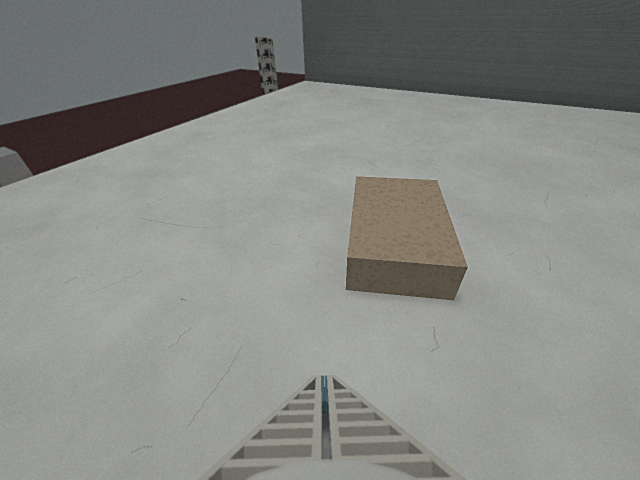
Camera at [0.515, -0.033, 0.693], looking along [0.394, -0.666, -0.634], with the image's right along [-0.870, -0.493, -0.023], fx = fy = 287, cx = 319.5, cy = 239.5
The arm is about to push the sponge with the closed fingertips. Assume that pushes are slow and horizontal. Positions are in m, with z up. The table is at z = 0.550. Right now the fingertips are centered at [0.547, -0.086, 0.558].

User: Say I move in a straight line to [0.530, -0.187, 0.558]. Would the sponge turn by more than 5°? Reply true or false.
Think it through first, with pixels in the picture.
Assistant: The push goes from [324, 380] to [417, 260].
In the picture, it goes mostly up.
The center of mass is at [396, 228]. Projected to the push's height, it's at [395, 234].
The push's line passes right of the center of mass.
Pushing up, right of the center of mass, turns it counterclockwise.
Answer: true
